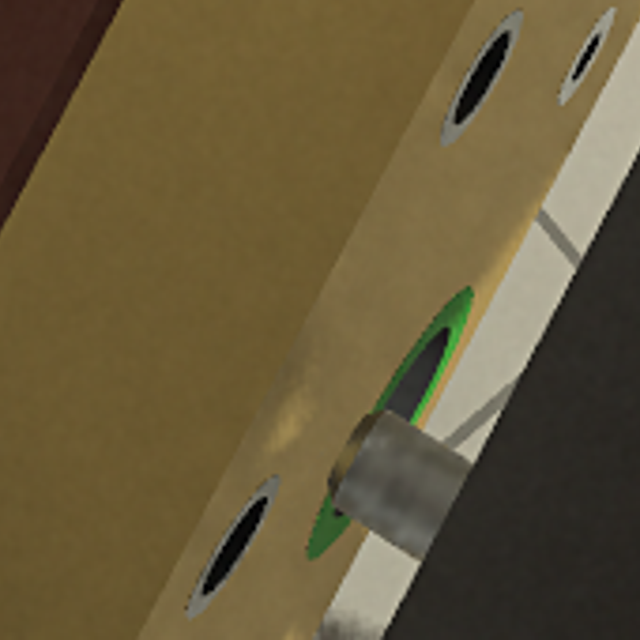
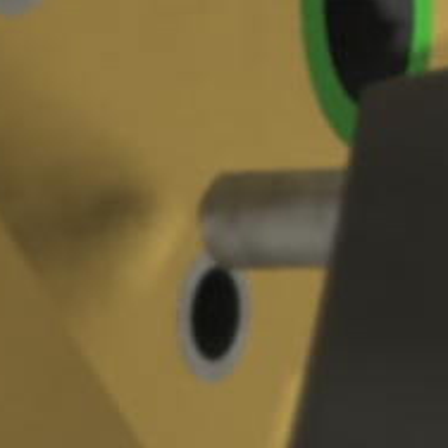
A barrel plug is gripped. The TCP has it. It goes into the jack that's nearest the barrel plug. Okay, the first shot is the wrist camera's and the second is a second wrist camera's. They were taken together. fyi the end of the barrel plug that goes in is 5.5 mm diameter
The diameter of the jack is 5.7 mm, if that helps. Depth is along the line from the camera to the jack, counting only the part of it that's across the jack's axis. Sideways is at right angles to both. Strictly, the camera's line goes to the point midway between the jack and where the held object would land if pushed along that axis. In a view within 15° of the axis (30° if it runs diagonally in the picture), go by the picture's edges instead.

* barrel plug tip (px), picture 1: (347, 448)
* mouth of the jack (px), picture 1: (234, 545)
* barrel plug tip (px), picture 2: (213, 221)
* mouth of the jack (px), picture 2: (215, 313)
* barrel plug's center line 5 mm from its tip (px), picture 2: (295, 219)
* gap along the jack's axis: 2.8 mm
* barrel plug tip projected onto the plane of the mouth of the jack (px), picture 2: (170, 220)
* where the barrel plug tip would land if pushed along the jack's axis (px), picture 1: (303, 418)
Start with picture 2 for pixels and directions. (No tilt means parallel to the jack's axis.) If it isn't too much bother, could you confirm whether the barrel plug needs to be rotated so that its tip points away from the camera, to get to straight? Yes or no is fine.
Yes
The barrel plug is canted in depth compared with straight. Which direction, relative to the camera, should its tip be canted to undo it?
Away from the camera
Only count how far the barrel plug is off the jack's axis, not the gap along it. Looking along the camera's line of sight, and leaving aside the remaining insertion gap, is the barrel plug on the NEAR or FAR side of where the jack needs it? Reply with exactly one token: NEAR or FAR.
NEAR
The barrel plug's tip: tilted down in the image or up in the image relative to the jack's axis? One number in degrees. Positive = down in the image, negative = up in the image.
3
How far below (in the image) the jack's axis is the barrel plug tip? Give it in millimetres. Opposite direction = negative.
-5.3
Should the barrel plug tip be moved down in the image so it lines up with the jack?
yes
